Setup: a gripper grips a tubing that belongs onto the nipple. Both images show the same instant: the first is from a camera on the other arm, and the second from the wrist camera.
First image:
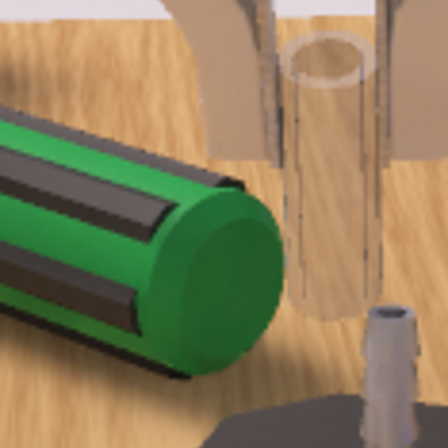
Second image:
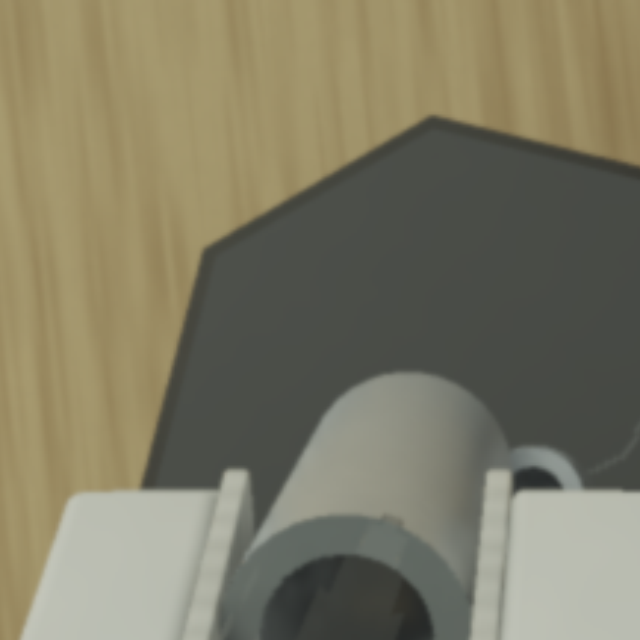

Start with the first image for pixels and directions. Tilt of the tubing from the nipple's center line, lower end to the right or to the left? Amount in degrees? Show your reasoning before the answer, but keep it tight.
Lower end at [335, 292]
20 mm back along its center line: [330, 136]
If it were straight, that would be at [336, 106]
The difference has a component of 5.2 px to the left
At about 10.03 px/mm, that's 5.2 / 10.03 = 0.5 mm
Its tail end leans asin(0.5 / 20) = 1° that way, so its lower end points to the right
Answer: right, 1°

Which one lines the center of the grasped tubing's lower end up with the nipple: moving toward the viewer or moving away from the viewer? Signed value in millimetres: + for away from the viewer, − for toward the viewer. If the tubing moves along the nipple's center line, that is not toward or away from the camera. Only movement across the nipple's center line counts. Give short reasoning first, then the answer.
Lower end at [335, 292], nipple at [391, 312]
Gap along the axis ≈ 1.7 mm
Pushed straight on, it lands at [334, 307]
Its miss has a component of 4.2 px away from the viewer
Scale that way ≈ 3.4 px/mm
Offset = 4.2 / 3.4 = 1.2 mm
Answer: -1.2

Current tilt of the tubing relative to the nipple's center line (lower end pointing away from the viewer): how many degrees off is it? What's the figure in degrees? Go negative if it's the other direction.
19
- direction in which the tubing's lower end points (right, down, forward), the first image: [0.03, 0.76, 0.65]
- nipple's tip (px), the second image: [532, 498]
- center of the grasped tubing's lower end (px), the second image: [410, 471]
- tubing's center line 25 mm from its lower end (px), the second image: [358, 608]
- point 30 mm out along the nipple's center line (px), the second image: [514, 411]
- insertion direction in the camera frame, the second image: [-0.02, 0.07, 1.00]
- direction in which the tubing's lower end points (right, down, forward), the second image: [0.00, -0.26, 0.96]
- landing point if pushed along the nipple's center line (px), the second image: [412, 475]
